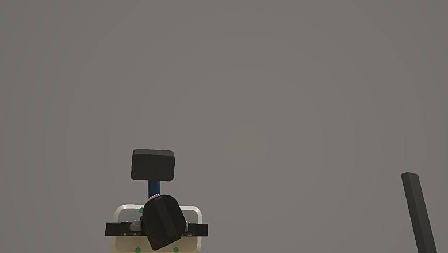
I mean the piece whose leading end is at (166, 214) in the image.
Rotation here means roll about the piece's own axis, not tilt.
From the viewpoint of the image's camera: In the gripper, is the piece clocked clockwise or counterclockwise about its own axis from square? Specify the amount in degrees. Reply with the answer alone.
counterclockwise, 27°
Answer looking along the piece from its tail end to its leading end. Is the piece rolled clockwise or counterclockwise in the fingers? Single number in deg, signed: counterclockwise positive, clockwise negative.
-27
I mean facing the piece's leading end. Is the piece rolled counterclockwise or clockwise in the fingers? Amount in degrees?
counterclockwise, 27°
